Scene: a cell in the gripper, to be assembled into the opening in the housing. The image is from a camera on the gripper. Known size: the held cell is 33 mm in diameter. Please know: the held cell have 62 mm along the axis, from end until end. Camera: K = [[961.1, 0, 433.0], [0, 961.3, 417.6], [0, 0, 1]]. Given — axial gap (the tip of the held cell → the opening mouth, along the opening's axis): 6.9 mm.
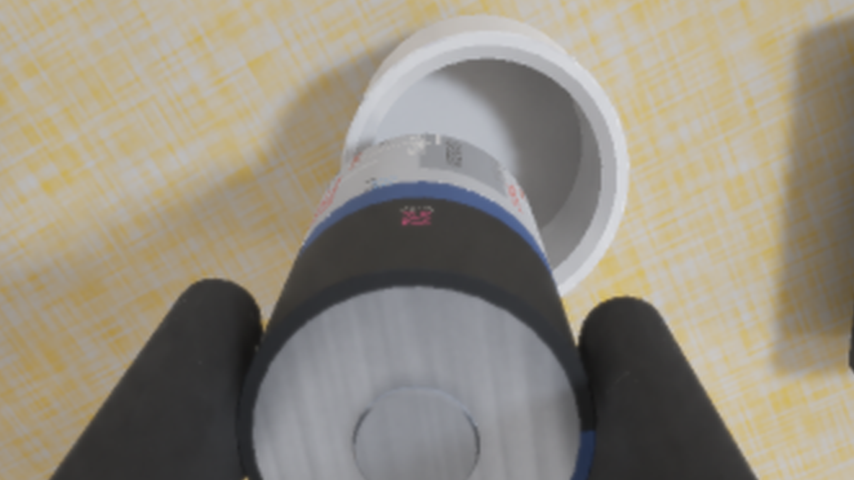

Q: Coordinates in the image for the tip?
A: [424, 247]
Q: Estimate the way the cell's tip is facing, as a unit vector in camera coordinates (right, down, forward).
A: [0.00, -0.45, 0.89]
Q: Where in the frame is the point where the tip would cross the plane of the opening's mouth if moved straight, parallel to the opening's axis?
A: [424, 234]
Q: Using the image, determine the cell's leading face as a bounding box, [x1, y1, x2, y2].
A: [313, 133, 535, 350]
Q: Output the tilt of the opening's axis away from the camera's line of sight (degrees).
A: 13 degrees
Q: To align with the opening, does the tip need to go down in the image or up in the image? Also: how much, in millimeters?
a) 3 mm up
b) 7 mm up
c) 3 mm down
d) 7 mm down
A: b
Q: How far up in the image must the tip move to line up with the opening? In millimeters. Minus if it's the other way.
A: 7
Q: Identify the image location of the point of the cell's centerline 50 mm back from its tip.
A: [418, 391]
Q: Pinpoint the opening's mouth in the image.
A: [484, 186]
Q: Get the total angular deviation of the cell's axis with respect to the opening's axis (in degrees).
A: 0 degrees
